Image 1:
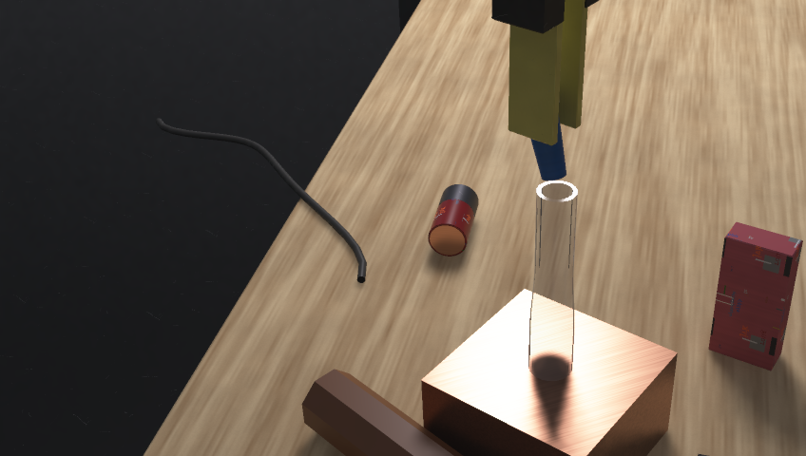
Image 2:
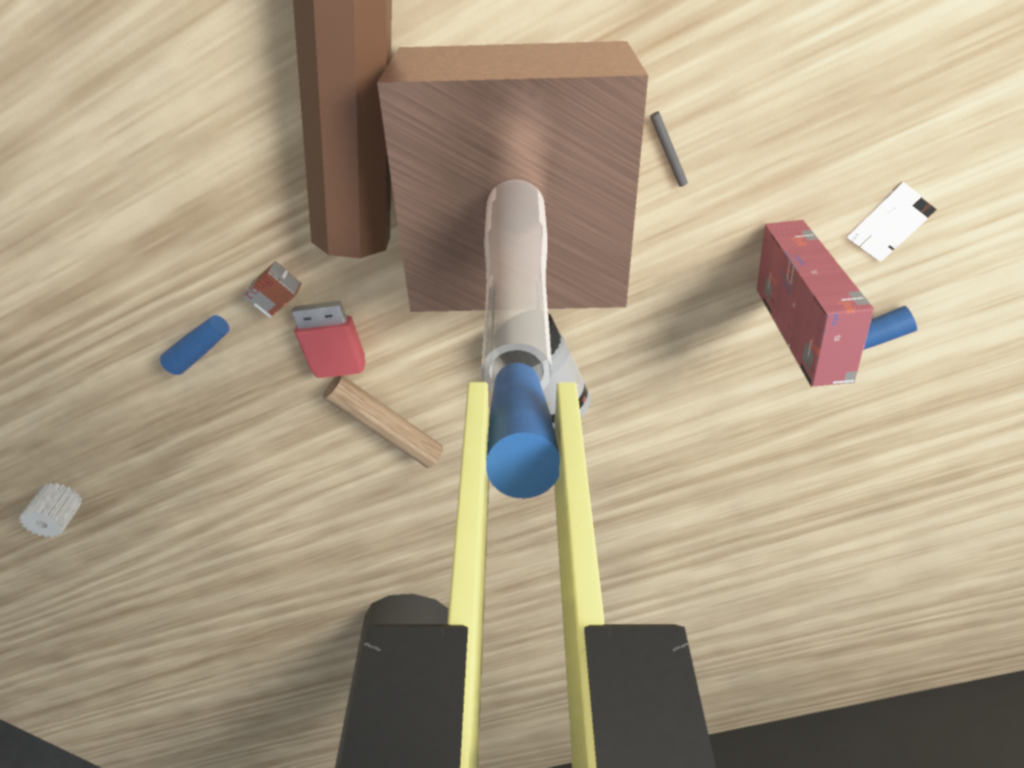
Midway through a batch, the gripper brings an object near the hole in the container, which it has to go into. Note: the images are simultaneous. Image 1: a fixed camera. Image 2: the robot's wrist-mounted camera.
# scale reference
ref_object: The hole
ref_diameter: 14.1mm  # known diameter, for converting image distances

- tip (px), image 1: [554, 176]
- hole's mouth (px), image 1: [557, 191]
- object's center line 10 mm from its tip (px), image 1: [549, 155]
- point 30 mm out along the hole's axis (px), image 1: [559, 131]
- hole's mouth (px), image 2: [516, 372]
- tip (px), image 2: [516, 383]
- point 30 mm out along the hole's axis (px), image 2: [517, 453]
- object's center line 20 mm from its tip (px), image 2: [519, 419]
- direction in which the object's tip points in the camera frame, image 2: [-0.03, -0.39, 0.92]
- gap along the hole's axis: 7.2 mm
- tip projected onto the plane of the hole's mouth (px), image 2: [516, 366]
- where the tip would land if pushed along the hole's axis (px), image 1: [553, 189]
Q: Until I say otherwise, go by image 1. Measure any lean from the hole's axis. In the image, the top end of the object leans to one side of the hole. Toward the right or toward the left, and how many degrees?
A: Toward the left, 12°
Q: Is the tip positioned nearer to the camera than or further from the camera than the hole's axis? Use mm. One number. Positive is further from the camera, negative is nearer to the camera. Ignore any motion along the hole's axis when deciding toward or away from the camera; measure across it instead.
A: 1.0
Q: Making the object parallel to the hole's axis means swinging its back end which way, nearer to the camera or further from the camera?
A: nearer
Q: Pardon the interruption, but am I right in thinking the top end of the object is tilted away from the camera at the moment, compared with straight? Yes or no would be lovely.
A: Yes
